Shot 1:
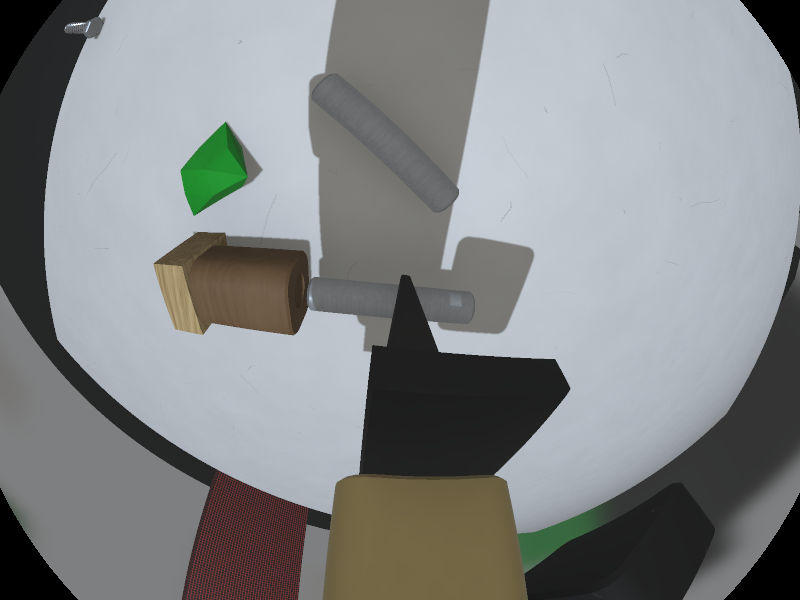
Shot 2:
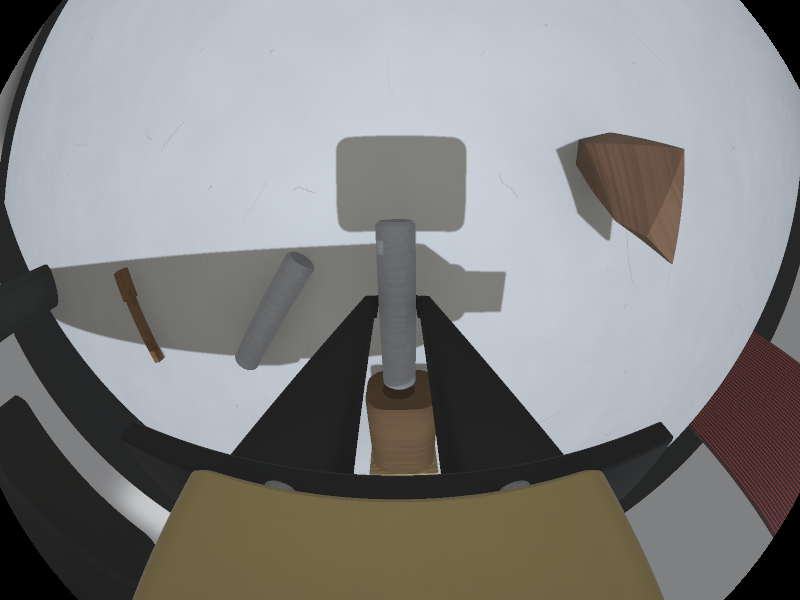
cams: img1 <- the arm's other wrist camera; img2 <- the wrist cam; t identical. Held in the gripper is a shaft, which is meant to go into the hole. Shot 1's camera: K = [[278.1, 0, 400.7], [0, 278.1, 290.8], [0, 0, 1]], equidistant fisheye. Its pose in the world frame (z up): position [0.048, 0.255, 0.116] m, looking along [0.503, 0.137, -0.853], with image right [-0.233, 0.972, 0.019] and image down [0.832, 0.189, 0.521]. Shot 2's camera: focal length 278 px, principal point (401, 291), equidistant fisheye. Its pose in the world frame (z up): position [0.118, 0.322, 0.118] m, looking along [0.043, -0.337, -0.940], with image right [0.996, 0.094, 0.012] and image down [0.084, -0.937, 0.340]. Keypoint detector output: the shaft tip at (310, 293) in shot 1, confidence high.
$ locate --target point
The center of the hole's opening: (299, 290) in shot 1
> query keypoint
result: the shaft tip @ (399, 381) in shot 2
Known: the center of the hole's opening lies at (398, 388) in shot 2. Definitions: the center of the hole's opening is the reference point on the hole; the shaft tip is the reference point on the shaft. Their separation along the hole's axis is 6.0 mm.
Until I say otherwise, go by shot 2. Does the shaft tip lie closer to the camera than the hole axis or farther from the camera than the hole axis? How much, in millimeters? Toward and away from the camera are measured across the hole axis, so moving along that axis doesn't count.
Closer, 0.8 mm

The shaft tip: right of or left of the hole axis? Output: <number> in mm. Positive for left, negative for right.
-0.5

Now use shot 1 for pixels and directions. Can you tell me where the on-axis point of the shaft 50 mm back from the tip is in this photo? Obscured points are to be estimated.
(408, 302)

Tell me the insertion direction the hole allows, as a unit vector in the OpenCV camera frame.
[-0.99, -0.09, -0.08]

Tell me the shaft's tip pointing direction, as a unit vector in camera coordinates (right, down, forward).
[-0.99, -0.09, -0.08]

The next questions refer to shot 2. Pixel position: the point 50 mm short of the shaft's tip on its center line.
(397, 293)

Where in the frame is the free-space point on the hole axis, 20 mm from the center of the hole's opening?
(397, 359)

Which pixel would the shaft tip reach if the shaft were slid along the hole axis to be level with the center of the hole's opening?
(399, 389)

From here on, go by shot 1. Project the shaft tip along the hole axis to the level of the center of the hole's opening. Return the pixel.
(299, 292)
